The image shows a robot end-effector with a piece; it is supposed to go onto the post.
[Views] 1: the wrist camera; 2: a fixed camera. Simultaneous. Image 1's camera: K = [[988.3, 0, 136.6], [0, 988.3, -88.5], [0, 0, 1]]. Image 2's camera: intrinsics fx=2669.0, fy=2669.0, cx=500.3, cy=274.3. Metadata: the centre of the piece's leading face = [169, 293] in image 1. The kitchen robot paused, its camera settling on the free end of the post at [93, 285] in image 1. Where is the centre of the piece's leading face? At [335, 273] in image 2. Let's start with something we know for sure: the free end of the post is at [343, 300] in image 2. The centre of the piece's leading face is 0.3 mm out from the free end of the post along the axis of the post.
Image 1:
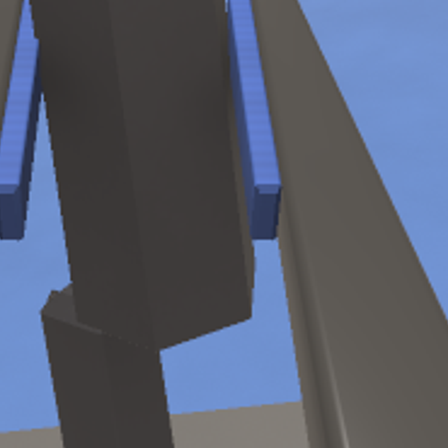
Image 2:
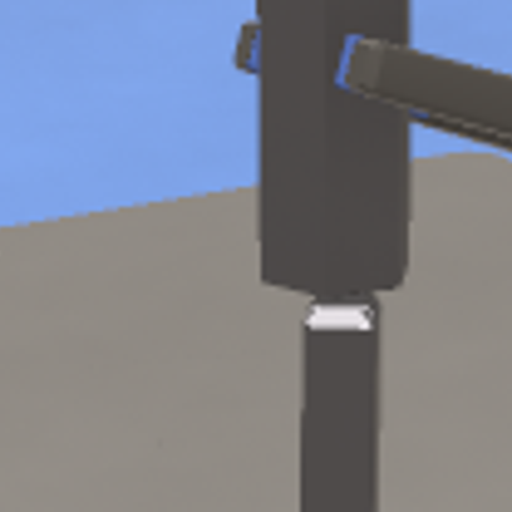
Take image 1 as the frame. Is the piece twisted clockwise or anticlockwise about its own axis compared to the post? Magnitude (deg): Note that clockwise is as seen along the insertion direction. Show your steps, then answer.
Across its leading end, its midline runs from [83, 322] to [250, 266]
Matched to the post, that would run from [111, 343] to [220, 250]
So it's rolled about 31° clockwise
Answer: Clockwise, 31 deg

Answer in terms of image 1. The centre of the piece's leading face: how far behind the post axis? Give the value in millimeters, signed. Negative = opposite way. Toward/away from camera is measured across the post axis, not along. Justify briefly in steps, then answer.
Image 1: leading end at [169, 293], post at [93, 285]
Image 2: leading end at [335, 273], post at [343, 300]
Let g be the gap along the axis, d the offset away from image 1's camera, and s the offset to the right in image 1
s ≈ 8.3 mm
In image 1 it looks -2.4 mm out along the axis: 0.86 g + 0.5 d - 0.02 s = -2.4
In image 2 it looks -1.0 mm across the axis (right is positive): -0.8 d - 0.61 s = -1.0
Solving: g = 0.4 mm, d = -5.1 mm
Answer: -5.1

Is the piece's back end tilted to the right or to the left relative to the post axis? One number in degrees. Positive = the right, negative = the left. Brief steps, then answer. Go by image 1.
Leading end at [169, 293]
30 mm back along its center line: [135, 32]
If it were straight, that would be at [131, 33]
The difference has a component of 4.1 px to the right
At about 9.57 px/mm, that's 4.1 / 9.57 = 0.4 mm
Its back end leans asin(0.4 / 30) = 1° that way, so its leading end points to the left
Answer: +1

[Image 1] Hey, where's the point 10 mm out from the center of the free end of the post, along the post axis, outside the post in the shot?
[80, 204]

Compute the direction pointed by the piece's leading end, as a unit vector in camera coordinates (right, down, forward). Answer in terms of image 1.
[0.13, 0.98, 0.17]

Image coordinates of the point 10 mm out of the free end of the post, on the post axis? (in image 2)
[343, 226]

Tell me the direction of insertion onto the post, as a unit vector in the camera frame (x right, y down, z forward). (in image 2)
[-0.03, 0.94, 0.33]

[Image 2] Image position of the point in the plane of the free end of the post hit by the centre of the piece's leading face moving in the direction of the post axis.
[335, 275]

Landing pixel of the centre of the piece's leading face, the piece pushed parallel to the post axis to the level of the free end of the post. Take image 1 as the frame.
[169, 296]
